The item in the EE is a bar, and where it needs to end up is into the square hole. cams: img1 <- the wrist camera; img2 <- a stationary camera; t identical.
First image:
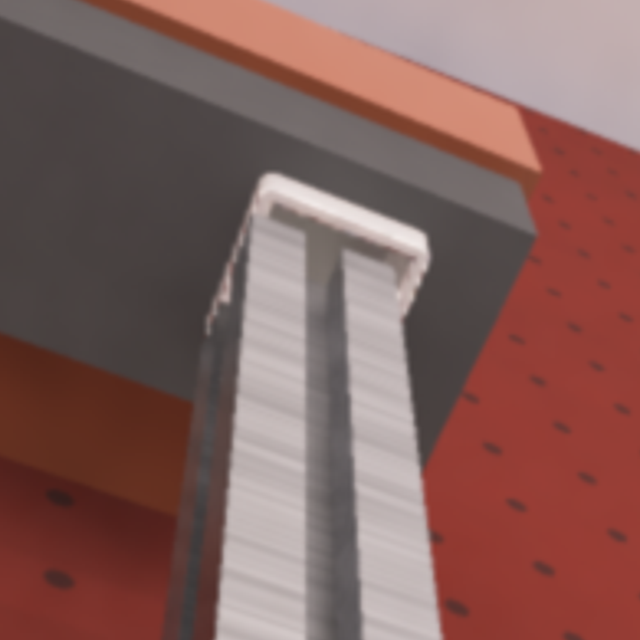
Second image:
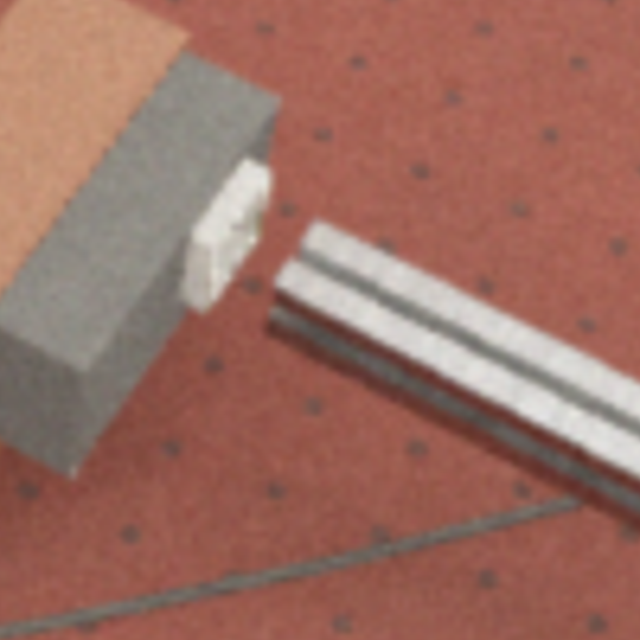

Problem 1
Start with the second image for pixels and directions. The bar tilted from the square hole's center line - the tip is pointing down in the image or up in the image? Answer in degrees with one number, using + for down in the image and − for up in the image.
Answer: 0.0
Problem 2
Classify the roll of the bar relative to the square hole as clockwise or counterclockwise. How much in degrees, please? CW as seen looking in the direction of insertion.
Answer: Clockwise, 0.1°
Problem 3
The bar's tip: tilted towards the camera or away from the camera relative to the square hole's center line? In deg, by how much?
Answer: 0.0°
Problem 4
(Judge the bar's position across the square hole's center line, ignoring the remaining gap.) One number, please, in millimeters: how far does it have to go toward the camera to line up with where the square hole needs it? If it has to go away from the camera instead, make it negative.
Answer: -5.0 mm
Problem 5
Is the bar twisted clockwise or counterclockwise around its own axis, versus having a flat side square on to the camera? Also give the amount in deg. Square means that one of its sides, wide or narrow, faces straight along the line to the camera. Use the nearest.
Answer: Unclear from this view: somewhere between 47.0° clockwise and 14.0° clockwise. I'd look again from closer, or from another side.
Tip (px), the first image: (296, 308)
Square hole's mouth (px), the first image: (315, 301)
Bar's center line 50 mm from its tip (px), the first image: (293, 479)
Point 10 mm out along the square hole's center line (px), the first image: (315, 327)
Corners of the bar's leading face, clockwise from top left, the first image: (253, 212), (394, 268), (336, 398), (201, 348)
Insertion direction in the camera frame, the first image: [0.00, -0.59, 0.81]
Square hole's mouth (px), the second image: (238, 242)
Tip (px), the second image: (289, 277)
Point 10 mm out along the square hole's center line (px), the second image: (277, 263)
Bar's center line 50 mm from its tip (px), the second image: (496, 384)
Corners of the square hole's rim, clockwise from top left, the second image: (266, 182), (254, 237), (209, 302), (220, 247)
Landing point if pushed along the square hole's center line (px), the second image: (231, 246)
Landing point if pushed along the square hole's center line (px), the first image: (296, 270)
